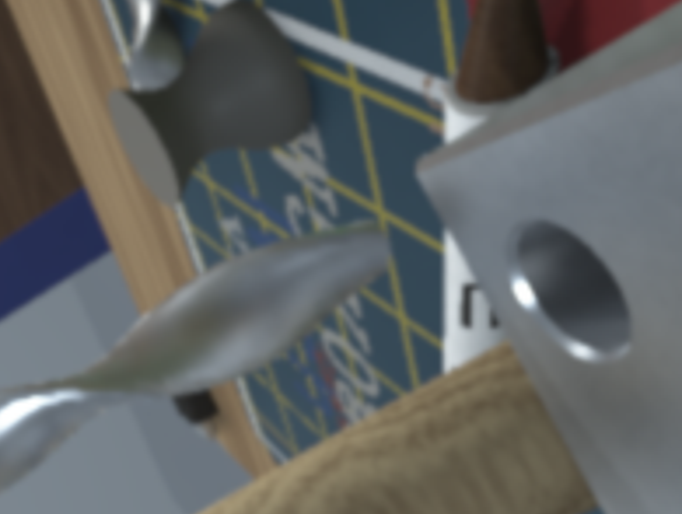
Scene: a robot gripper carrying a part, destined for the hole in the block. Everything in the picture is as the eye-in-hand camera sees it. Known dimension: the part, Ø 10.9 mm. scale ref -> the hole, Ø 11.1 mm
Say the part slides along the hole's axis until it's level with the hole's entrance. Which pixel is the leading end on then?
(402, 230)
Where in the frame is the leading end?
(373, 247)
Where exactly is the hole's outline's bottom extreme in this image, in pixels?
(607, 355)
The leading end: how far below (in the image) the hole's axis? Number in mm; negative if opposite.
-10.7
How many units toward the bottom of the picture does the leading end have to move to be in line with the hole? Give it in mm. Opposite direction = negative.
10.7
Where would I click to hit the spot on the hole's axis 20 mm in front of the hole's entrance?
(288, 439)
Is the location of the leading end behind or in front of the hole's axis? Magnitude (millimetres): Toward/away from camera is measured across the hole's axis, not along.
Behind, 17.0 mm
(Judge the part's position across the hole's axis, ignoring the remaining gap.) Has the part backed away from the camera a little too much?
Yes
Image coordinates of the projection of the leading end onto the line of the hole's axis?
(528, 311)
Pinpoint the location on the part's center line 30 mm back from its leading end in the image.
(54, 410)
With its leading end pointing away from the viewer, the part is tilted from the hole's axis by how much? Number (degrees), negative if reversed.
-6.2
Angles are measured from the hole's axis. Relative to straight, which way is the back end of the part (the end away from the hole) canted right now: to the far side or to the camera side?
Far side
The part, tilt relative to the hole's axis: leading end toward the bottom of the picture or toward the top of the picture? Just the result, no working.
Down
